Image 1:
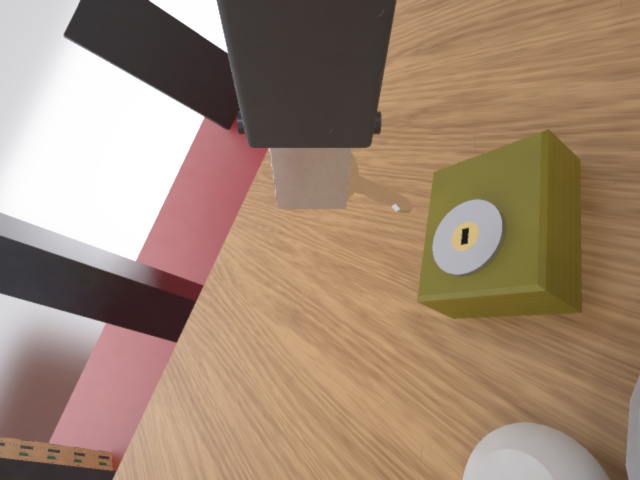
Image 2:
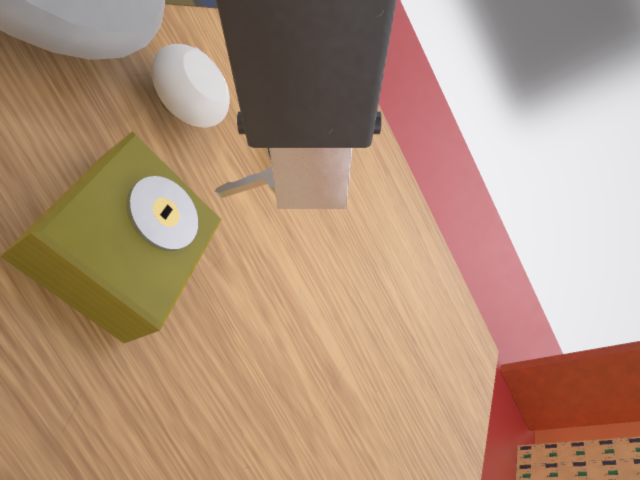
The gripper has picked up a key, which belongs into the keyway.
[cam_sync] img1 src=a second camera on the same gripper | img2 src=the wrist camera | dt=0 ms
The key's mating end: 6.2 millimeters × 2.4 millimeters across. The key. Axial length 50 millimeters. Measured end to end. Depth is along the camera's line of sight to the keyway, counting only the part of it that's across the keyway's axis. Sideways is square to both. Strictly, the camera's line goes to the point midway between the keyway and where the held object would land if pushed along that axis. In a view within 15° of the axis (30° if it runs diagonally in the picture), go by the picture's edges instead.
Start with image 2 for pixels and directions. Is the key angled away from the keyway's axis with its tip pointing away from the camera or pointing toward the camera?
toward
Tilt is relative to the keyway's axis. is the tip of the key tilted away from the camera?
no
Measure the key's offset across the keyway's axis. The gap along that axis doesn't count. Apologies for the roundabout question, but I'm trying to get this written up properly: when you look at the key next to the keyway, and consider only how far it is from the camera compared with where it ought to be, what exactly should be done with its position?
Move it closer to the camera
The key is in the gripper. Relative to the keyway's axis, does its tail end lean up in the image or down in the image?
down
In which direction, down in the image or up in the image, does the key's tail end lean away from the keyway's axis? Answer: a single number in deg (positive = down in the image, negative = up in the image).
9.5
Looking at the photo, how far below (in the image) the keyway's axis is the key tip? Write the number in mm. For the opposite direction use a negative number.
3.2
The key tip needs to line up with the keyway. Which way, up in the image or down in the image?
up
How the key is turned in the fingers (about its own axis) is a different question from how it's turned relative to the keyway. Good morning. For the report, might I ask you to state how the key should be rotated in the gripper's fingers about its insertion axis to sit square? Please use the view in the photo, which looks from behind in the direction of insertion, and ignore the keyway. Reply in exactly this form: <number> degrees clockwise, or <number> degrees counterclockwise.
13.7 degrees counterclockwise
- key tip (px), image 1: (410, 209)
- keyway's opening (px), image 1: (465, 236)
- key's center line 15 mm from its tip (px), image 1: (376, 193)
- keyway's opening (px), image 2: (166, 212)
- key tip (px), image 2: (217, 192)
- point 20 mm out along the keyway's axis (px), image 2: (198, 193)
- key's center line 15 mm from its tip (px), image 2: (249, 181)
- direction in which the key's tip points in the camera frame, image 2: [-0.87, 0.20, 0.45]
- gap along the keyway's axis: 27.2 mm
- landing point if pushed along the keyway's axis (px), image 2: (172, 217)
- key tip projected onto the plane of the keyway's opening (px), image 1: (457, 238)
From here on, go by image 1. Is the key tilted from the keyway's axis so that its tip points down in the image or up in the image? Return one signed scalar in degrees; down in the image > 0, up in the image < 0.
-5.7
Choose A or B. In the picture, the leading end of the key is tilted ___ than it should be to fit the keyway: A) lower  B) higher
B
